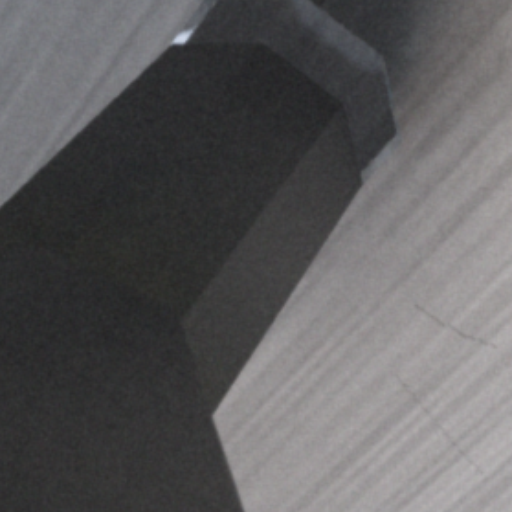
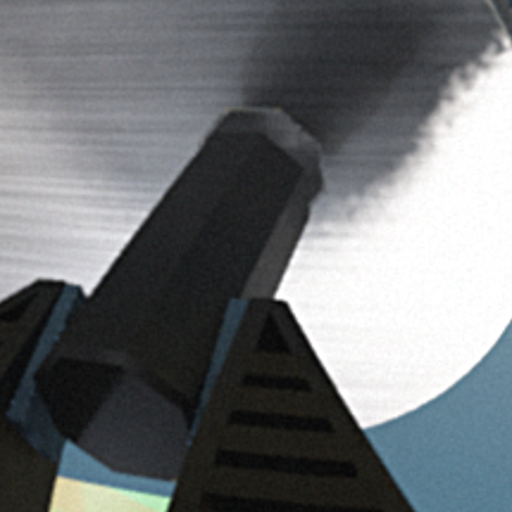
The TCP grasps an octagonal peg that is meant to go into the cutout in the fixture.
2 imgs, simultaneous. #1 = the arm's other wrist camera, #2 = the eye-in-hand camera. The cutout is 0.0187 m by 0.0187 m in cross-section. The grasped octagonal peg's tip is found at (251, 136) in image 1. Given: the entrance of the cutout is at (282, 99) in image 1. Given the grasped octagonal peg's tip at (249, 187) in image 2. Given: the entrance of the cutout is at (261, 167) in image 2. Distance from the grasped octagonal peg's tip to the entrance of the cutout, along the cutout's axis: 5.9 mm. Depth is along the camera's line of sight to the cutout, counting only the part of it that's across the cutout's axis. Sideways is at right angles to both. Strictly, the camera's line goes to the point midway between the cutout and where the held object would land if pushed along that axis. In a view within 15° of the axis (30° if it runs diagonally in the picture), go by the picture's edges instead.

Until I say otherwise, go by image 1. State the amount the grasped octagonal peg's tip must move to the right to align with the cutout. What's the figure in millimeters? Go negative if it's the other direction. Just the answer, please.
0.0
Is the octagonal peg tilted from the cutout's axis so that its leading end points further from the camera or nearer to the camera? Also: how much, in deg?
0°
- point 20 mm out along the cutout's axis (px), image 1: (162, 243)
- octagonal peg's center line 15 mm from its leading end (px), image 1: (156, 252)
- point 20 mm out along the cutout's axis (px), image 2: (218, 239)
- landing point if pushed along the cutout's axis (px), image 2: (261, 168)
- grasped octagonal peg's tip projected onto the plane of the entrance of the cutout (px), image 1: (282, 99)
